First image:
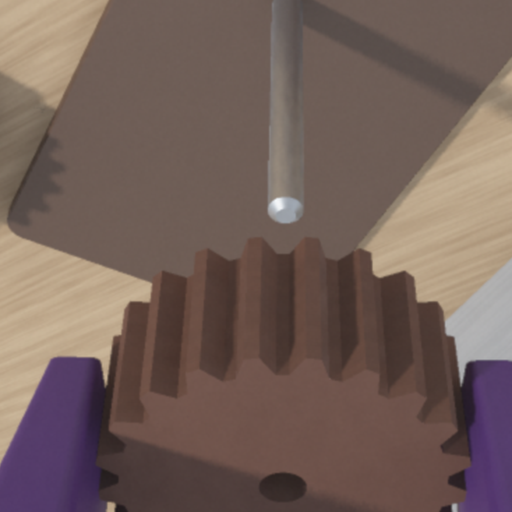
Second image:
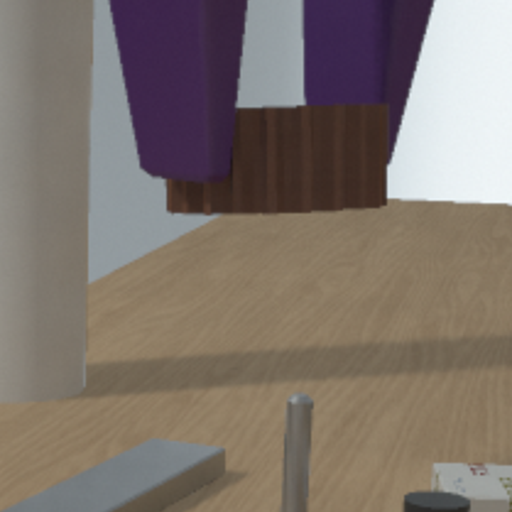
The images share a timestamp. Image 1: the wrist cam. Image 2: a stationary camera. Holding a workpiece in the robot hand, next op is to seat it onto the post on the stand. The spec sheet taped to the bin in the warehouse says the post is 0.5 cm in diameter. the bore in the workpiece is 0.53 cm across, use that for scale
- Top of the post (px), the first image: (285, 215)
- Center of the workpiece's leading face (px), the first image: (283, 367)
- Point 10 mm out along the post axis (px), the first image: (285, 267)
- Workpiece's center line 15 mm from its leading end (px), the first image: (283, 466)
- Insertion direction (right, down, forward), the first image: [0.01, -0.79, 0.62]
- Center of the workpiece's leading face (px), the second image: (276, 208)
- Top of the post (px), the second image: (300, 394)
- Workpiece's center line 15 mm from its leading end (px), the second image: (275, 124)
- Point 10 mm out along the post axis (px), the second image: (303, 342)
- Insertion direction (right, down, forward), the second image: [-0.02, 0.95, 0.30]
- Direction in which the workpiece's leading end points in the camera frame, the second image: [0.03, 0.97, 0.25]
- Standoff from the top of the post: 33.7 mm
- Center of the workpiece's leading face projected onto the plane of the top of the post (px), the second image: (267, 388)
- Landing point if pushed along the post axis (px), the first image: (285, 173)

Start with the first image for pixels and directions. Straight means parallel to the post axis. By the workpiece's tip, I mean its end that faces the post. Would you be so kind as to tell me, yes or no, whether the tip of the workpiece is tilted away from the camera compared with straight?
Yes

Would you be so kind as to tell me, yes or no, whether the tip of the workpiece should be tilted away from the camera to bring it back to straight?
No

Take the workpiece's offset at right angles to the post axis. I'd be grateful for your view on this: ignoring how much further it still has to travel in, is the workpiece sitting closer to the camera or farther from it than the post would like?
closer

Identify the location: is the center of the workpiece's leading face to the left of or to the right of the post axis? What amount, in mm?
Left, 0.1 mm
